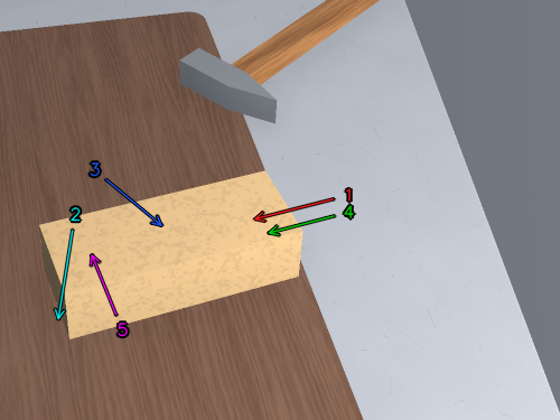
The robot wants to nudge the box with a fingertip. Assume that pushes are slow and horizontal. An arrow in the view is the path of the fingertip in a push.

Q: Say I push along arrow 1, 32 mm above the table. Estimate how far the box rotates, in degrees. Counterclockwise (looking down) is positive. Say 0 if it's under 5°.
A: 0
